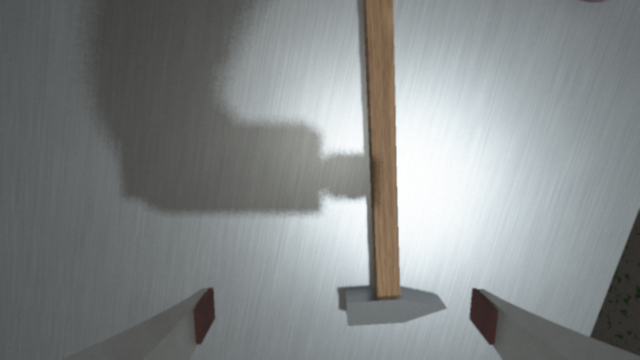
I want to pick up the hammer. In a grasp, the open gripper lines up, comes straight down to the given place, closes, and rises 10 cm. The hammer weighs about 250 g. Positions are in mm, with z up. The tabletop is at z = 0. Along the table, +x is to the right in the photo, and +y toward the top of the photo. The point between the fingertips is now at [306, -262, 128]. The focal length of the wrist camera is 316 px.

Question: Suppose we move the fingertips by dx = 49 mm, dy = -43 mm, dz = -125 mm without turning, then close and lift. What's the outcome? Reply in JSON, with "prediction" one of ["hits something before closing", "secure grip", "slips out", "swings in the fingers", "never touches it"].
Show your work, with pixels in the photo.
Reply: Open fingertips: [324, 267] and [454, 267]
Their height above the table: 3 mm
Way in: clear.
The fingers overlap it by 13 mm from their tips.
Width at the pads: 18 mm
Once gripped, the pads press on it head-on.
Weight: about 250 g
Center of mass: [384, 281], 9 mm horizontally from the middle of where it's gripped
The pads can hold that.
Answer: {"prediction": "secure grip"}
